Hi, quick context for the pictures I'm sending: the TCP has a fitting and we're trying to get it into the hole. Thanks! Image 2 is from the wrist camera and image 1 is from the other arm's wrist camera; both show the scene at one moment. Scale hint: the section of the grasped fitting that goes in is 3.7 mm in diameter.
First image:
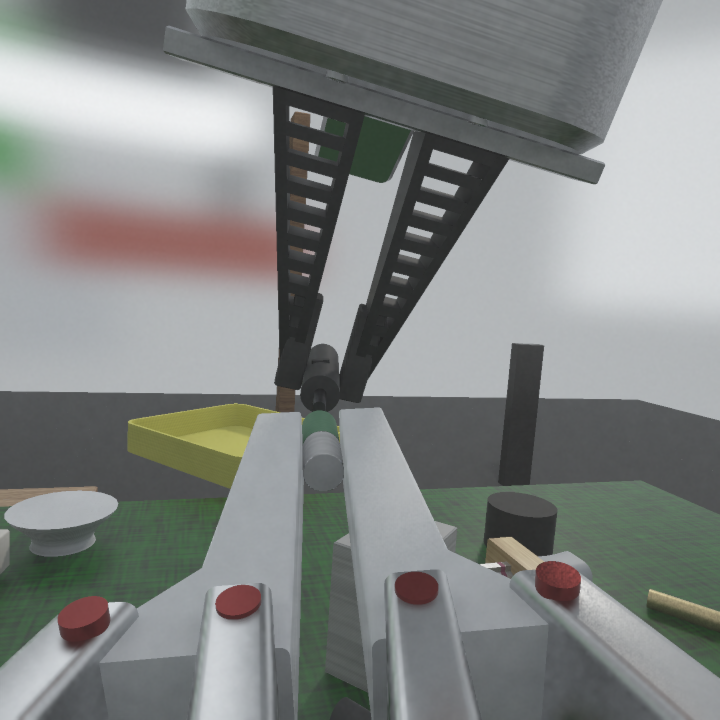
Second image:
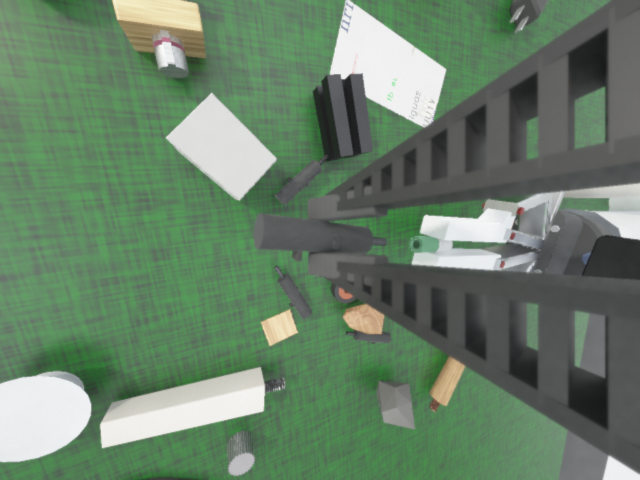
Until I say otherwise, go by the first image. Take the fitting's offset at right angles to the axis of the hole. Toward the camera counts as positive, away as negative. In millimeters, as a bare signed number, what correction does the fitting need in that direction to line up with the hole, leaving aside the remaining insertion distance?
2
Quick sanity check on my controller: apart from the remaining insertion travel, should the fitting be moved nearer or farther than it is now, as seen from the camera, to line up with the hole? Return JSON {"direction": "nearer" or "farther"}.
{"direction": "nearer"}
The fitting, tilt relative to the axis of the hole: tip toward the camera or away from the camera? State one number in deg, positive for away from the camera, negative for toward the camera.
-1.5
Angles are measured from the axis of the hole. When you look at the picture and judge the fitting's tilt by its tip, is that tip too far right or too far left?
The tip is too far left.
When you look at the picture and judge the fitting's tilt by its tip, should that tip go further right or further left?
The tip should go further right.
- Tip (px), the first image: [319, 407]
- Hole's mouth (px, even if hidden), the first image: [319, 426]
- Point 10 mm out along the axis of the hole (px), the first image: [317, 411]
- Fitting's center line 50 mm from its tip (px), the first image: [322, 362]
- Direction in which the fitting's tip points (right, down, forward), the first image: [0.05, 0.24, -0.97]
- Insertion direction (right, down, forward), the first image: [0.11, 0.26, -0.96]
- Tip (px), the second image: [384, 242]
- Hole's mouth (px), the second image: [415, 244]
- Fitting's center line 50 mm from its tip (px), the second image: [273, 232]
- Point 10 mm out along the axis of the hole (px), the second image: [401, 244]
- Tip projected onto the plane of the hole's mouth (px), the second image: [412, 242]
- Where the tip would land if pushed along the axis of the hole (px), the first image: [322, 434]
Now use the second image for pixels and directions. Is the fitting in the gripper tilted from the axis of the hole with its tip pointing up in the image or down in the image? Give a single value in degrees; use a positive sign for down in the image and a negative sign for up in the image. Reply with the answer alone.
3.7
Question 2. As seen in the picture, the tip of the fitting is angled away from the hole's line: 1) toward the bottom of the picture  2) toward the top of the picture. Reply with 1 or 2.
1
